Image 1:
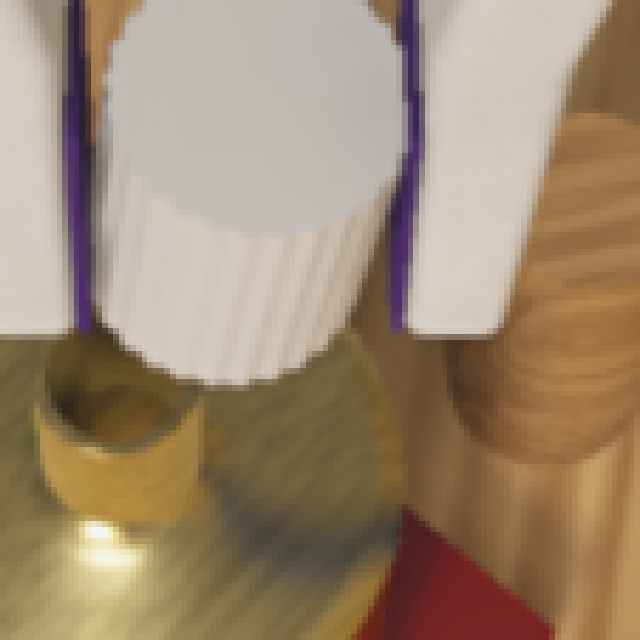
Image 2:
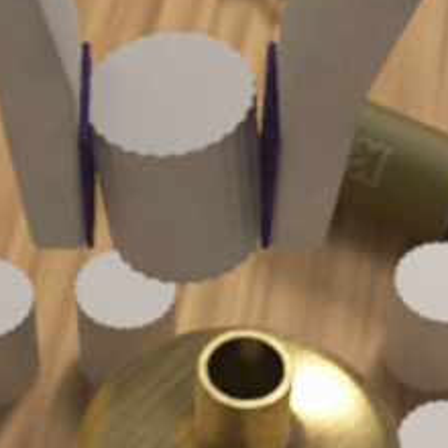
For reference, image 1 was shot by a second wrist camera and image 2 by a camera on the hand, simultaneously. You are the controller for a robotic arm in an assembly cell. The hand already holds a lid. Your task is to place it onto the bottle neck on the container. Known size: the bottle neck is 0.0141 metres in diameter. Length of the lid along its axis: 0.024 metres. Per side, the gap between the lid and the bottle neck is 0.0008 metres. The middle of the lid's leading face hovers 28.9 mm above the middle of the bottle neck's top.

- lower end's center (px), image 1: (222, 255)
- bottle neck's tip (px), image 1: (115, 376)
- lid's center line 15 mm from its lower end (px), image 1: (245, 160)
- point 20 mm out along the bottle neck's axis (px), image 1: (107, 275)
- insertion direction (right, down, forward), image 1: [0.01, 0.35, 0.94]
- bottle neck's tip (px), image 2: (245, 368)
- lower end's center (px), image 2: (187, 222)
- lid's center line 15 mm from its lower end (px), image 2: (176, 144)
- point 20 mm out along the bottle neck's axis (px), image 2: (252, 280)
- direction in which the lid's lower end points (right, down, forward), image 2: [0.11, 0.59, 0.80]
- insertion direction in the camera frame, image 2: [0.01, 0.60, 0.80]
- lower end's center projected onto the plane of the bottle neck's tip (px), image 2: (184, 354)
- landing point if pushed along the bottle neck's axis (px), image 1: (221, 404)
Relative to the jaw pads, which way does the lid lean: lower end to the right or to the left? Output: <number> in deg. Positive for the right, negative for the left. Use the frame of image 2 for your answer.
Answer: 6
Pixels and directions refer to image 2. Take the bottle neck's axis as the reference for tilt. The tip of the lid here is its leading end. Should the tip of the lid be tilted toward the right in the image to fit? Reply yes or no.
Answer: no
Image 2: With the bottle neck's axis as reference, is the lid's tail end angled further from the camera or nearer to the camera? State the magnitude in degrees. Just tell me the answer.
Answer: nearer, 1 deg
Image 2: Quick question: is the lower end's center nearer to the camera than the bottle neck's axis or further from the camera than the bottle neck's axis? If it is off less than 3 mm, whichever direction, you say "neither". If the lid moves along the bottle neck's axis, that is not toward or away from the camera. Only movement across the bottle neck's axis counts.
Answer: neither
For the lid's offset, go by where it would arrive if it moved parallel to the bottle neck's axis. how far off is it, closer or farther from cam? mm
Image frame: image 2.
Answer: farther, 2.0 mm
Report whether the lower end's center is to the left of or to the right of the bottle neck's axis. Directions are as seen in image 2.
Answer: left
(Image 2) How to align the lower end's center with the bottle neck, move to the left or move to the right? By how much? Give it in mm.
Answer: right, 8.8 mm
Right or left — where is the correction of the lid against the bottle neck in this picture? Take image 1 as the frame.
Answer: Left
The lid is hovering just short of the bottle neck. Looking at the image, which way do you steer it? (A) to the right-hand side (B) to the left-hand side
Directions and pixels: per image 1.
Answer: B
